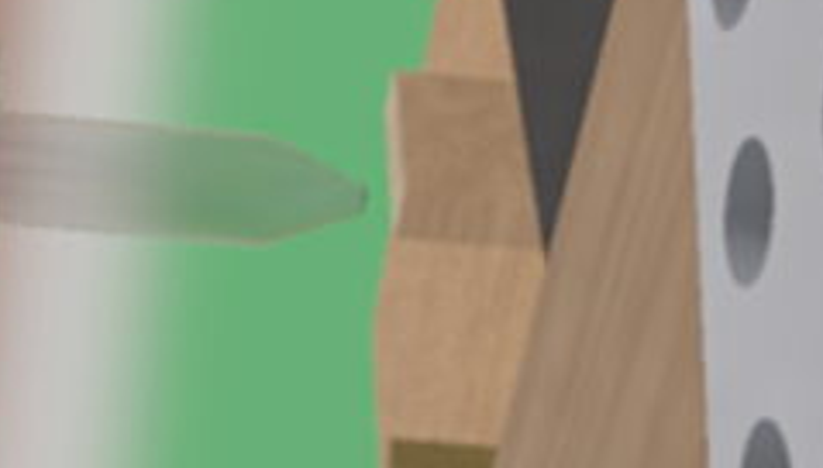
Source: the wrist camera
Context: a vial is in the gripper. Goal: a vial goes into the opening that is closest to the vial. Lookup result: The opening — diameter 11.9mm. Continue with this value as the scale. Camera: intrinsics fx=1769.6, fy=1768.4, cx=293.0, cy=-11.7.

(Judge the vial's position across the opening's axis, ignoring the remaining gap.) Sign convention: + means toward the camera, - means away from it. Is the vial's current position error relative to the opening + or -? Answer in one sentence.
The error is -.

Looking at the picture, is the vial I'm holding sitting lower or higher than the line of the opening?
lower

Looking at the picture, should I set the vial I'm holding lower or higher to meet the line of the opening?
higher
